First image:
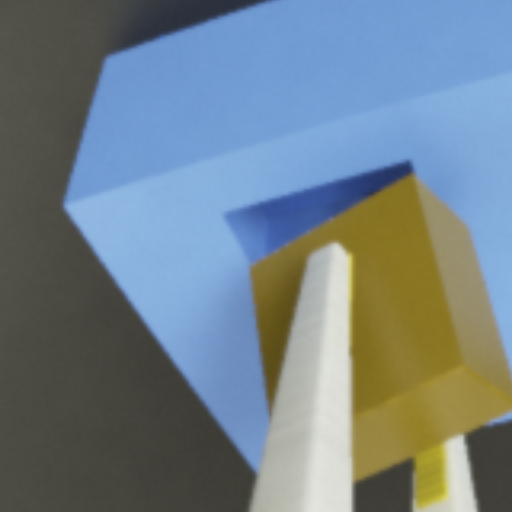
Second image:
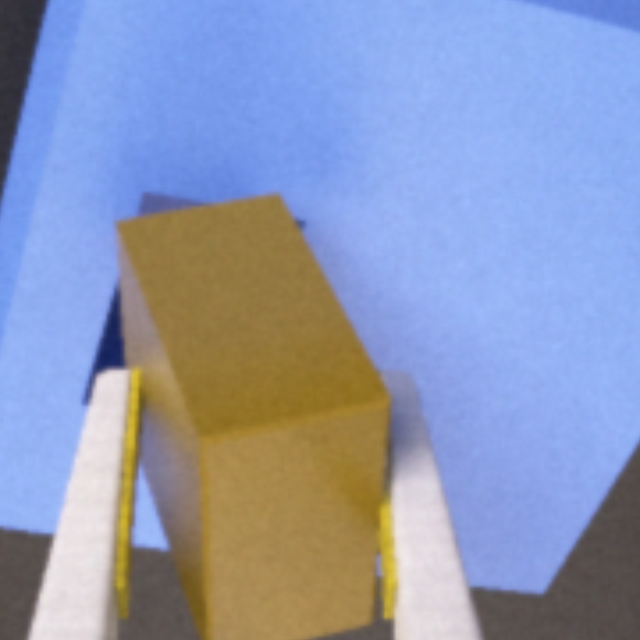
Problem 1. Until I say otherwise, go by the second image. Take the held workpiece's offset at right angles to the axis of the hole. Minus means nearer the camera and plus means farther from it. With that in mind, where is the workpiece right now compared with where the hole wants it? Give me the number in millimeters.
-4.1 mm

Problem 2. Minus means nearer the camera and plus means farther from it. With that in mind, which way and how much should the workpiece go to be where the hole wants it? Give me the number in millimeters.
+4.1 mm

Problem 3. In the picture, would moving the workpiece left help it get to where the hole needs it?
Yes

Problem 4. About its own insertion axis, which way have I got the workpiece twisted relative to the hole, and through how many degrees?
Counterclockwise, through 16.3 degrees.

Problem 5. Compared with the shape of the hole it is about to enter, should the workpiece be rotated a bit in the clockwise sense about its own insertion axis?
Yes

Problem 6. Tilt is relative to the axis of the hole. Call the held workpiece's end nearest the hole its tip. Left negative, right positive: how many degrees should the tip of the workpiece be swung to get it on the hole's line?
11.8°

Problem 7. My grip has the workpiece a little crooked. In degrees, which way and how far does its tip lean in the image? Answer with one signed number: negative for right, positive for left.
11.8°

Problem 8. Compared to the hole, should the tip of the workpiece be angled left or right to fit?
Right.
